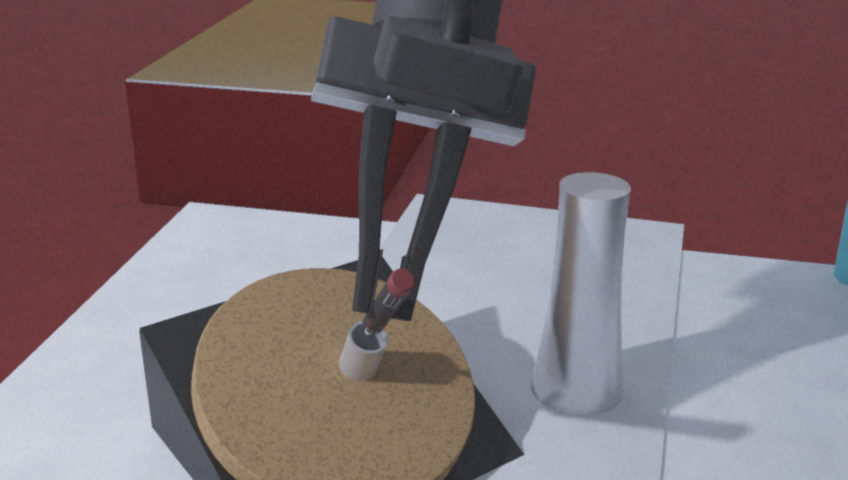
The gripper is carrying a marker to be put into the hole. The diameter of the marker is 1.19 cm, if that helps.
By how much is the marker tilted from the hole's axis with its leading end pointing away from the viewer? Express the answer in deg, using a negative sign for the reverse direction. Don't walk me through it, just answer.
21
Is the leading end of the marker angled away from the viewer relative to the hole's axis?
Yes
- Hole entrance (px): (368, 336)
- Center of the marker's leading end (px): (366, 333)
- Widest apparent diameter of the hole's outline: 34 px
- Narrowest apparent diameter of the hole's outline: 26 px
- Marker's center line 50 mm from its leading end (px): (384, 306)
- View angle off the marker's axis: 19°
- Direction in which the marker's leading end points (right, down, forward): [-0.23, 0.35, 0.91]
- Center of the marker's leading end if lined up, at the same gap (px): (369, 334)
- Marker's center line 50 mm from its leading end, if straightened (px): (388, 274)
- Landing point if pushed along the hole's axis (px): (366, 335)
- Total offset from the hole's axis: 1 mm
